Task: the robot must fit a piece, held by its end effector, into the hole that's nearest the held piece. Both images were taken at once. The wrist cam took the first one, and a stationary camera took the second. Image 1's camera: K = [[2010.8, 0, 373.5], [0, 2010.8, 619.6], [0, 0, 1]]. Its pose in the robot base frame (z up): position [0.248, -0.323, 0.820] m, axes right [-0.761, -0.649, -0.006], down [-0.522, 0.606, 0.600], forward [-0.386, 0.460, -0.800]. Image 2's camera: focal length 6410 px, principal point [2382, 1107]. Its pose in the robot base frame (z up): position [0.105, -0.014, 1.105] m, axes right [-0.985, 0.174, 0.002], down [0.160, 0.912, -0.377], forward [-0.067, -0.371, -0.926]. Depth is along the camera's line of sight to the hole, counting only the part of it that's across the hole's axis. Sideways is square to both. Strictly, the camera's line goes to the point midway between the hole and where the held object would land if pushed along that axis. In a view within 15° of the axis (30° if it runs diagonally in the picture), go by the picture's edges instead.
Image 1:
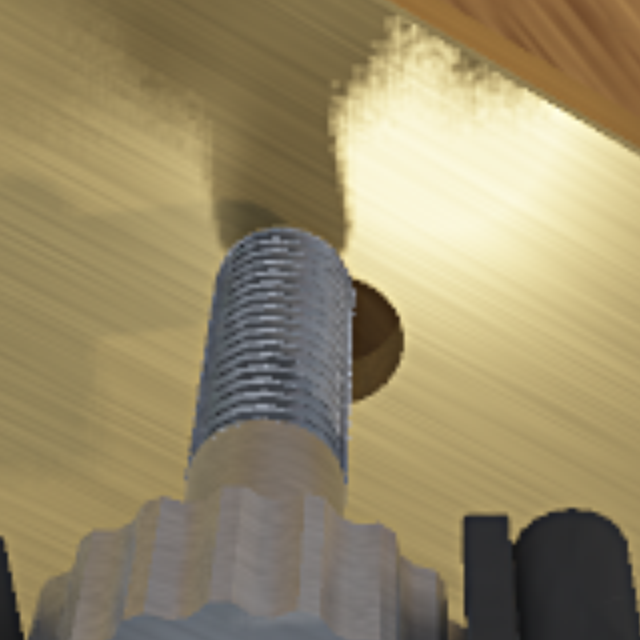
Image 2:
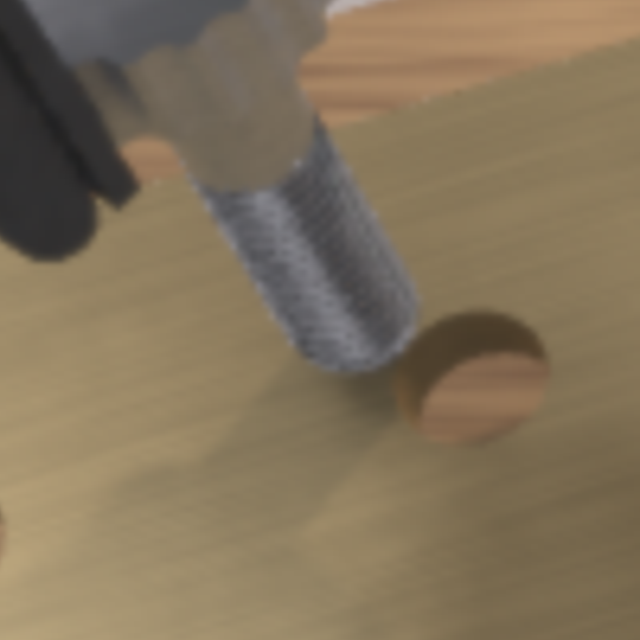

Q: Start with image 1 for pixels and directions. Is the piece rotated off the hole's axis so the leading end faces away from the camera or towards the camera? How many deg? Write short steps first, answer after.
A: If it were straight, the piece would be seen about 28° from end-on
It's seen about 28° from end-on
Its rear end leans 28 - 28 = 0°
=> 0 degrees
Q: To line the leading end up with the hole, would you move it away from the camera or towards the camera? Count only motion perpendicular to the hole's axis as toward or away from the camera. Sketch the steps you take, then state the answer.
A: Image 1: leading end at [284, 286], hole at [328, 341]
Image 2: leading end at [355, 317], hole at [471, 377]
Let g be the gap along the axis, d the offset away from image 1's camera, and s the offset to the right in image 1
s ≈ -3.5 mm
In image 1 it looks -3.7 mm out along the axis: 0.49 g + 0.87 d + 0.02 s = -3.7
In image 2 it looks 7.6 mm out along the axis: 0.54 g - 0.82 d + 0.21 s = 7.6
Solving: g = 4.9 mm, d = -6.9 mm
=> away
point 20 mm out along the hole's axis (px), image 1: [321, 486]
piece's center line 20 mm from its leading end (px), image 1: [270, 433]
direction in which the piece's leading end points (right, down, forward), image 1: [0.01, -0.60, 0.80]
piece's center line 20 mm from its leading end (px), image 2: [272, 178]
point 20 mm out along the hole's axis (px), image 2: [394, 242]
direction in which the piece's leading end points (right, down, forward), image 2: [0.00, 0.38, 0.93]
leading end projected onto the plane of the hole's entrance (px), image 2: [374, 350]
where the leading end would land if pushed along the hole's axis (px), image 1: [286, 254]
